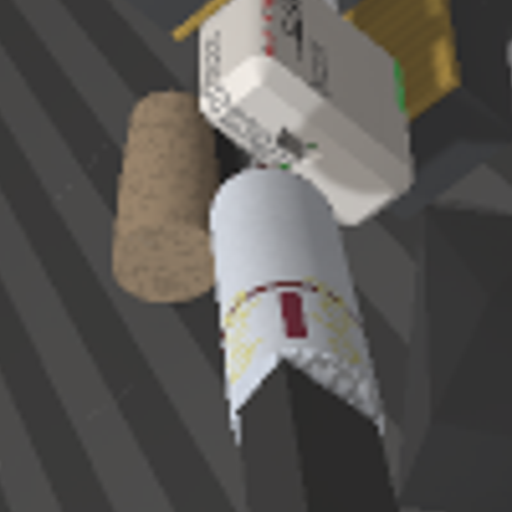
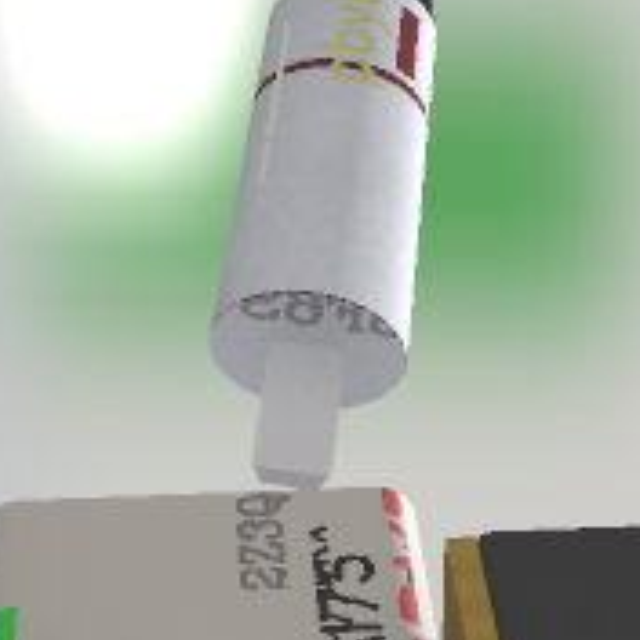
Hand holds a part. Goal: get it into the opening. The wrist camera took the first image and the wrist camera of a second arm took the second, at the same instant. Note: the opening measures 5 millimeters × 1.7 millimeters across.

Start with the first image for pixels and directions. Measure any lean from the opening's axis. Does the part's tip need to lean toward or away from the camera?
It needs to lean toward the camera.
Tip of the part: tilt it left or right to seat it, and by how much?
Right by 4°
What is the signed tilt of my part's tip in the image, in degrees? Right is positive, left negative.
-4°
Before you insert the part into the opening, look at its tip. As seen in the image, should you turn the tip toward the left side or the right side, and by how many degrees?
The right side, 4 degrees
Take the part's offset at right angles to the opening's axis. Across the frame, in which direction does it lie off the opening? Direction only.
left
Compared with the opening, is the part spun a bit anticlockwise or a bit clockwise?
anticlockwise
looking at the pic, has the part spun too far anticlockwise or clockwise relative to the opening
anticlockwise
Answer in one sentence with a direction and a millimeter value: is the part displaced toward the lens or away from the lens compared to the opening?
It is displaced 2.5 mm toward the lens.
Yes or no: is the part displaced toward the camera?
Yes
